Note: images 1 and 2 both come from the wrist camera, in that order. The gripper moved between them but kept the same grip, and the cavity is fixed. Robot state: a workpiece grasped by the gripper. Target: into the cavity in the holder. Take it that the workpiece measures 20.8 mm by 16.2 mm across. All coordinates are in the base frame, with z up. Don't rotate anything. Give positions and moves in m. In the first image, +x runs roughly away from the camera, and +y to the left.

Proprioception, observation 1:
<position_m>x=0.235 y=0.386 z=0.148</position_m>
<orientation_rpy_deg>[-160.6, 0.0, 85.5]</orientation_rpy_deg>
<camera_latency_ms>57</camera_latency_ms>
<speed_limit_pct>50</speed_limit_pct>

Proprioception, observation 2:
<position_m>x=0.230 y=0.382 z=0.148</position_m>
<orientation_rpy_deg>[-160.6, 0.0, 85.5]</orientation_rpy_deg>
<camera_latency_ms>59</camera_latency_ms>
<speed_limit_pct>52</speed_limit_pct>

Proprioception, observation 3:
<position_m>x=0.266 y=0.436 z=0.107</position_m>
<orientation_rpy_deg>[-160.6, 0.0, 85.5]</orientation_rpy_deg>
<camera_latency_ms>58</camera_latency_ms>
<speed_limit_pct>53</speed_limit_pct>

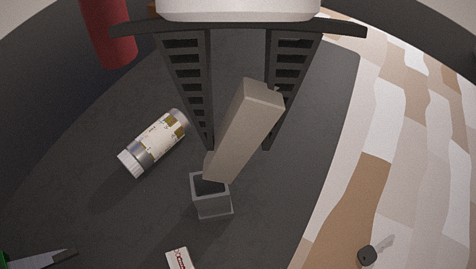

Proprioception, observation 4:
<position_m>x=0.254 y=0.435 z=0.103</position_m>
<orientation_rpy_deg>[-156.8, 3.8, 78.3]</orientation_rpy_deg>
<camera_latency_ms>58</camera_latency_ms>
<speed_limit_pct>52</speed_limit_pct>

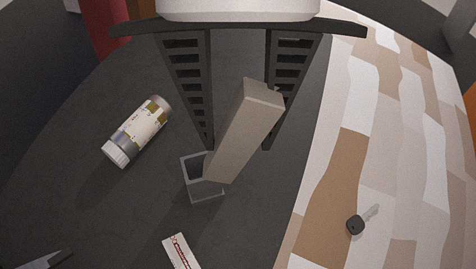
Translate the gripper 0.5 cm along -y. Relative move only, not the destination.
x=0.000 y=-0.005 z=0.000
